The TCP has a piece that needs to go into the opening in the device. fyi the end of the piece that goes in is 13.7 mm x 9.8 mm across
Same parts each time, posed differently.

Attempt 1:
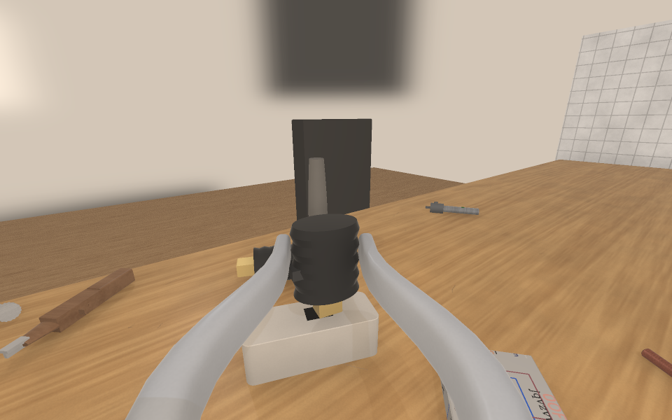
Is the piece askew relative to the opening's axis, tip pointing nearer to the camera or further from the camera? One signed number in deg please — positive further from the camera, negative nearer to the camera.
-1

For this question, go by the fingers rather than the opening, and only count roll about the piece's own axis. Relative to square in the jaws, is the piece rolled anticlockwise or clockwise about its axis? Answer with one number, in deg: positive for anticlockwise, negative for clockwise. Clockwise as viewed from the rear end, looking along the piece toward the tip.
+22
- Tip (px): (327, 310)
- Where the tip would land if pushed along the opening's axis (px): (327, 310)

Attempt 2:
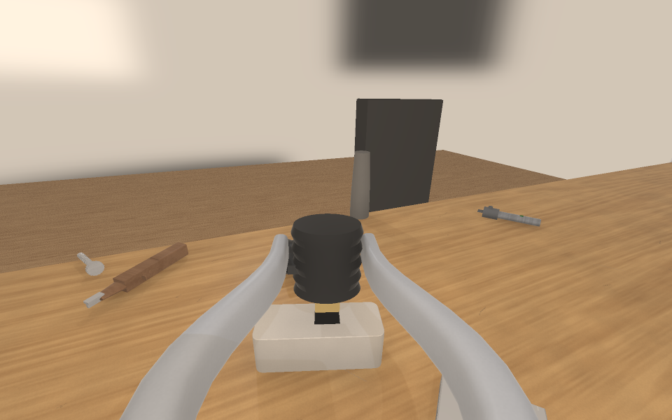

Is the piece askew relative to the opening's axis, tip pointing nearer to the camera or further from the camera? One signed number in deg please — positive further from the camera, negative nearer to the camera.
0

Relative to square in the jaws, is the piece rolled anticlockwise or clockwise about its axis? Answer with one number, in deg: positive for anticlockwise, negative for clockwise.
0
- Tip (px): (327, 306)
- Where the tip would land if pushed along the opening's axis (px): (327, 317)

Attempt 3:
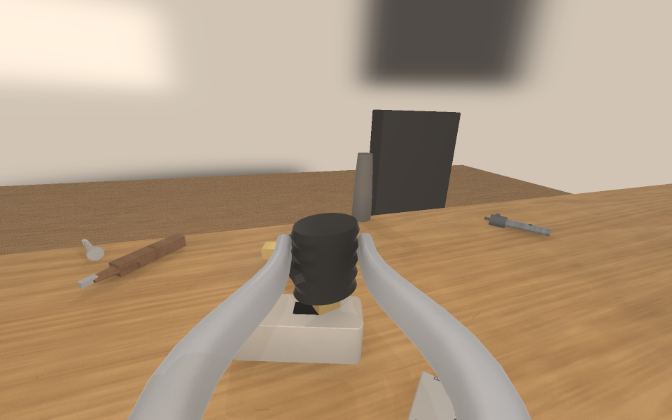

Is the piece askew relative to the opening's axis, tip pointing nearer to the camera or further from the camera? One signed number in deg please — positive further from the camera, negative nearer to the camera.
+2

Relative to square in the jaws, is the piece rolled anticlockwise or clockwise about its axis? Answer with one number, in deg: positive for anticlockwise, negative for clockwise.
+27
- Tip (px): (325, 306)
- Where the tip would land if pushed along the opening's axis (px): (325, 307)

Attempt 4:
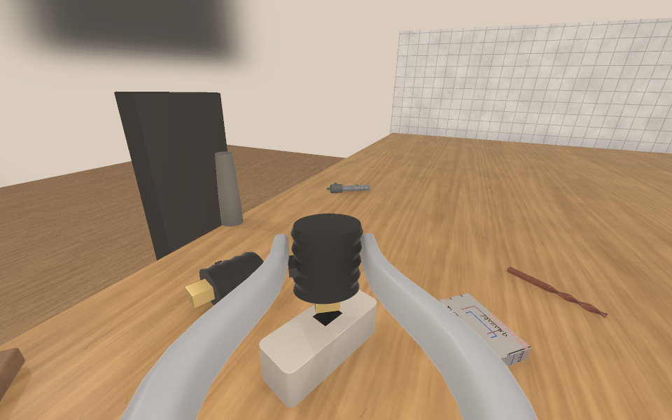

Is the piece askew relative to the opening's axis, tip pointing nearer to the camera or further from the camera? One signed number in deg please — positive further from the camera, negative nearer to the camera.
0

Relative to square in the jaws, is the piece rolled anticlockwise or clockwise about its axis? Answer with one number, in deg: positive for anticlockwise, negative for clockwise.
+8
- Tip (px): (326, 306)
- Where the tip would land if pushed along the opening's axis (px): (326, 316)

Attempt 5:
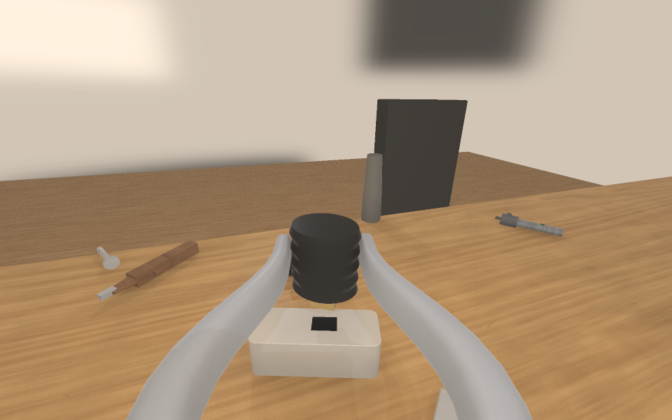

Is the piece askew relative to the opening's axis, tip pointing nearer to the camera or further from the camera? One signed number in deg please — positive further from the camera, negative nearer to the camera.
+5

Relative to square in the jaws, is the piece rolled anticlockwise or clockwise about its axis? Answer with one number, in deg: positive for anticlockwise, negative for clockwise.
-15
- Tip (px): (324, 303)
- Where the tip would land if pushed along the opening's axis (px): (324, 316)

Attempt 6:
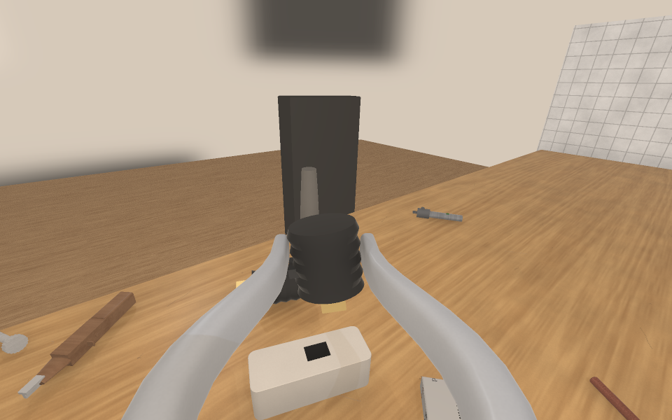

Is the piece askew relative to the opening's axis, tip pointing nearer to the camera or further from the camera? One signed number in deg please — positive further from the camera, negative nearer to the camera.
-2

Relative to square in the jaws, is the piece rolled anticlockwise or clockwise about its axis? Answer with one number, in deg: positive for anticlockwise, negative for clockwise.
+1
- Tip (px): (333, 306)
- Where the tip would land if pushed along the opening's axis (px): (332, 350)
